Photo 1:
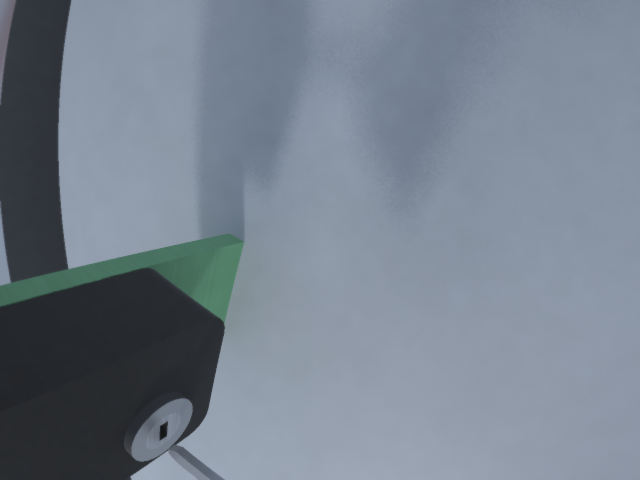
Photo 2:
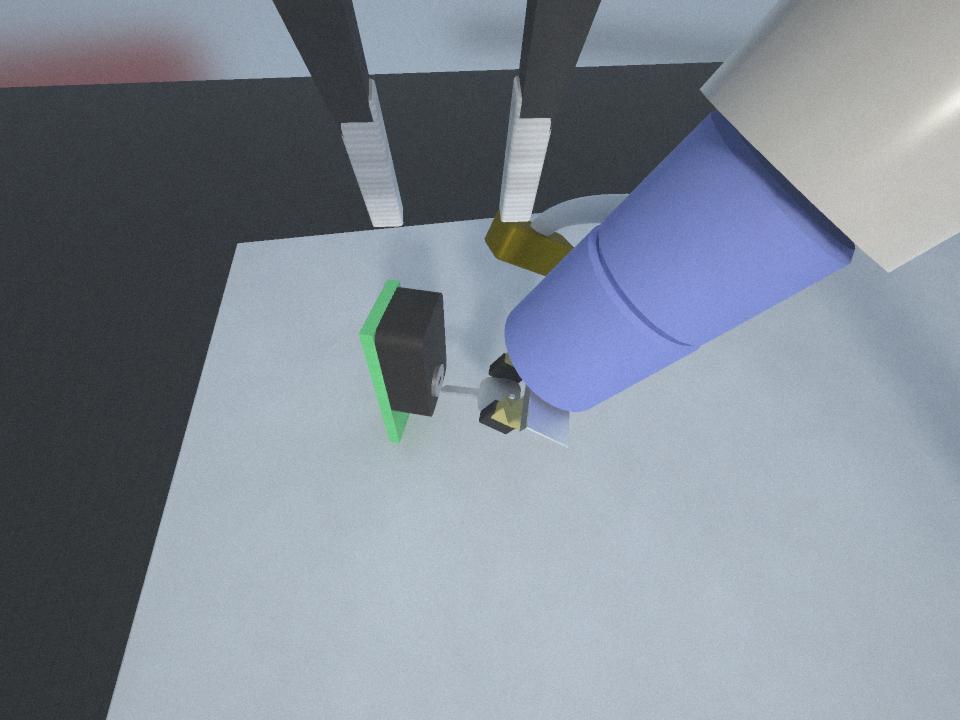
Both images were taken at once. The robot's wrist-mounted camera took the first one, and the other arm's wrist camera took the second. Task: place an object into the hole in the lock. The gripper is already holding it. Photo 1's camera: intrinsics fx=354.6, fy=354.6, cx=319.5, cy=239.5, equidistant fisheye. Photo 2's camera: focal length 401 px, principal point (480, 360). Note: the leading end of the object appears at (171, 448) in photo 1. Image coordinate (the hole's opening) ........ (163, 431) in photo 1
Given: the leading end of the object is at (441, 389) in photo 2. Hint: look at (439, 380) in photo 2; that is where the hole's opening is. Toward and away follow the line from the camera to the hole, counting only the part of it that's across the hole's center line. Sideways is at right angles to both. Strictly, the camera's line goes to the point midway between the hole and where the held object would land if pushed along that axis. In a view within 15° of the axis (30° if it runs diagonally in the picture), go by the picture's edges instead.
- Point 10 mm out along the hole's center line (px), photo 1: (192, 456)
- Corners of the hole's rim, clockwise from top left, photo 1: (159, 425), (167, 420), (166, 435), (159, 441)
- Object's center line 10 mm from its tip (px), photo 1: (200, 472)
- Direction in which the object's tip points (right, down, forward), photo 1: [-0.85, -0.37, 0.37]
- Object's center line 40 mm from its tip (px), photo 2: (504, 397)
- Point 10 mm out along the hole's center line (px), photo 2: (455, 382)
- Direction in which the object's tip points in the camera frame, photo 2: [-0.99, -0.11, 0.06]
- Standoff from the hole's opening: 2.4 mm
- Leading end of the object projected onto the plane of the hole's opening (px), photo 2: (437, 389)
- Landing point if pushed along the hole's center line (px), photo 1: (165, 443)

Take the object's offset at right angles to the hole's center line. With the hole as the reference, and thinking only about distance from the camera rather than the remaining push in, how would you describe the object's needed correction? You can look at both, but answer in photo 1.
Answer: Closer to the camera

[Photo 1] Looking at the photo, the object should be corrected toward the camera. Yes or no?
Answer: Yes

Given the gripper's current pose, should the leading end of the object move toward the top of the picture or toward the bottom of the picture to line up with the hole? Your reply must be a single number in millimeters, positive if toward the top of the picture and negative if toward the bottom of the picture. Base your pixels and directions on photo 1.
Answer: +2.1

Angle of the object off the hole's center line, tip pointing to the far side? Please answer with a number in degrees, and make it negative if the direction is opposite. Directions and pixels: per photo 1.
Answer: +2
